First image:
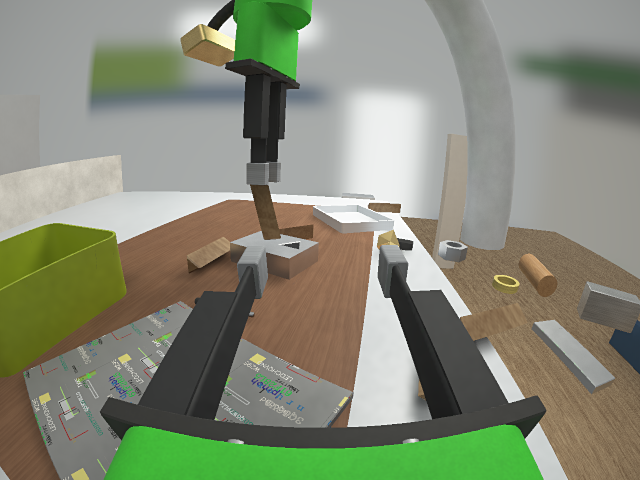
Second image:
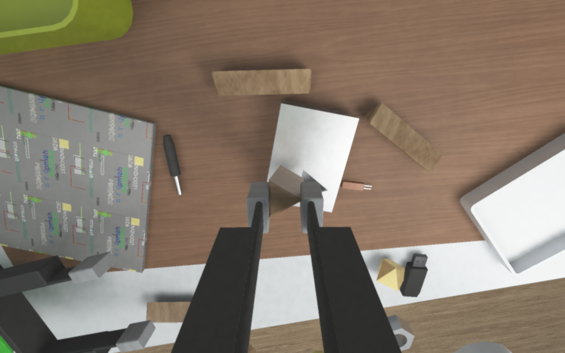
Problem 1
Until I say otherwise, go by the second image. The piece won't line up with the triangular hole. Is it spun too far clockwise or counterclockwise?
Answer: It's spun 11.2° too far counterclockwise.

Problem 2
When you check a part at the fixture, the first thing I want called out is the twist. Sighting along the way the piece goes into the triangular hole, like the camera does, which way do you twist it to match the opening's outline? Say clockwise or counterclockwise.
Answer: clockwise

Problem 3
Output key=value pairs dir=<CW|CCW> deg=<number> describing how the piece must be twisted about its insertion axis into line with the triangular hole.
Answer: dir=CW deg=11.2

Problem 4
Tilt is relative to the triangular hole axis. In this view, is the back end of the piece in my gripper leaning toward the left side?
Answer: Yes

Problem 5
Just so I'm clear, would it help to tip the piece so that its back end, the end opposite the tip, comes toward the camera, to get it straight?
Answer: No

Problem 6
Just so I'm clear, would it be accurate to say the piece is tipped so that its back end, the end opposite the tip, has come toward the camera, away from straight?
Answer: Yes

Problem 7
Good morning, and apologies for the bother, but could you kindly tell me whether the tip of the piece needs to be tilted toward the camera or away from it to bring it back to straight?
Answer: Toward

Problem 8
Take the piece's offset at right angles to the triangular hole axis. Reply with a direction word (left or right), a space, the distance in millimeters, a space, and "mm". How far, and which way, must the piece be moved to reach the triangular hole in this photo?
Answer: right 14.7 mm

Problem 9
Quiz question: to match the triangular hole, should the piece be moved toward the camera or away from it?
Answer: Away from it

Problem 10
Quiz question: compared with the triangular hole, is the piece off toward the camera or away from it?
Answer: Toward it

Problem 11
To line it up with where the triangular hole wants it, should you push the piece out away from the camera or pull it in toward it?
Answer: Push out
